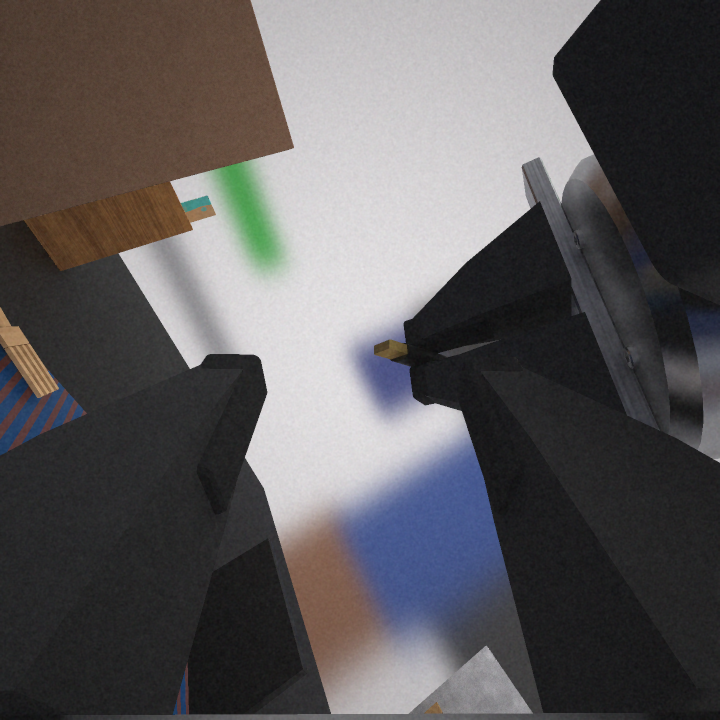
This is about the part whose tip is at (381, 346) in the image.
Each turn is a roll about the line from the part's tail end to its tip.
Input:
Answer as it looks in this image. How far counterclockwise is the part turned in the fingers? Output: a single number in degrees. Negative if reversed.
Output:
-7.3
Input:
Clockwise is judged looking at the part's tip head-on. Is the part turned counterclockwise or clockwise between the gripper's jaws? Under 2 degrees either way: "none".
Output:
clockwise
